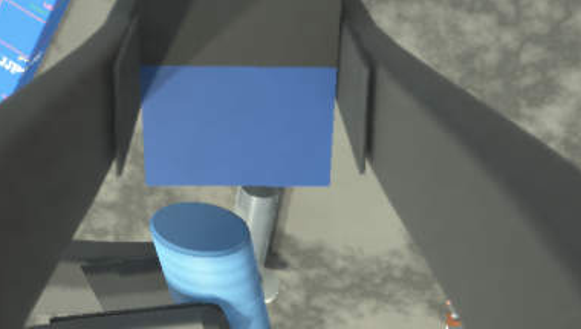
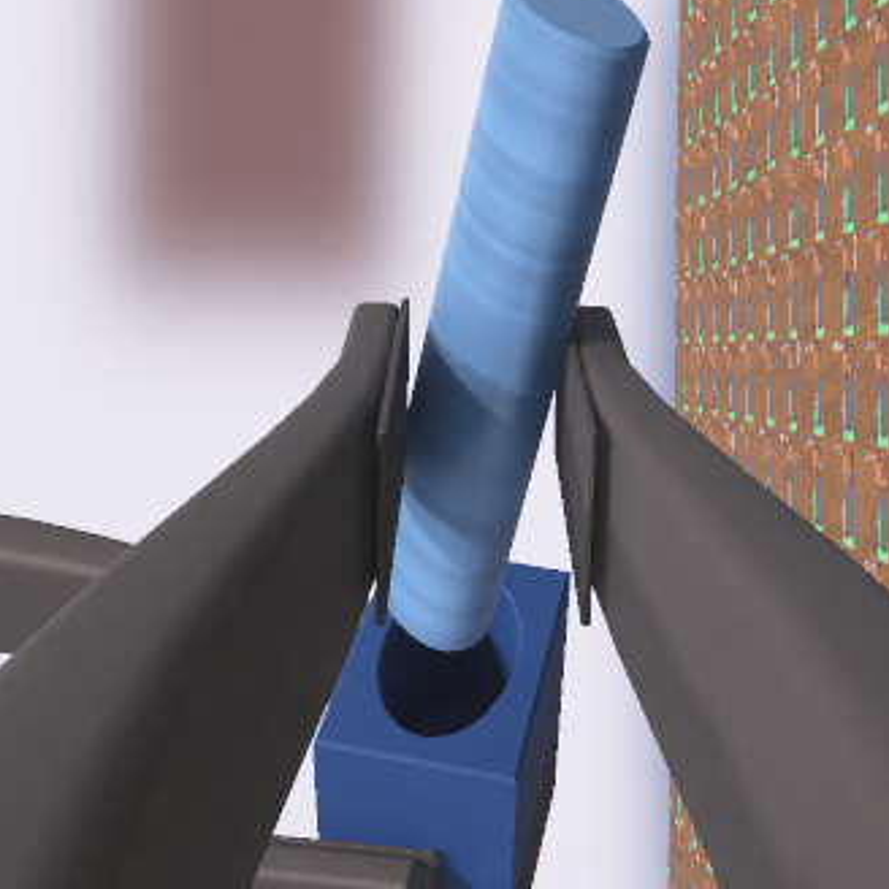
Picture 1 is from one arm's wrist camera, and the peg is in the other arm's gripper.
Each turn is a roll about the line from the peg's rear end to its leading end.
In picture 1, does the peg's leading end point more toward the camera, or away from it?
toward

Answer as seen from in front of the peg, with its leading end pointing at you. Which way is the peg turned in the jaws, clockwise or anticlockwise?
clockwise

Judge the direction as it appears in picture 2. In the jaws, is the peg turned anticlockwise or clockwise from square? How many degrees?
11° anticlockwise
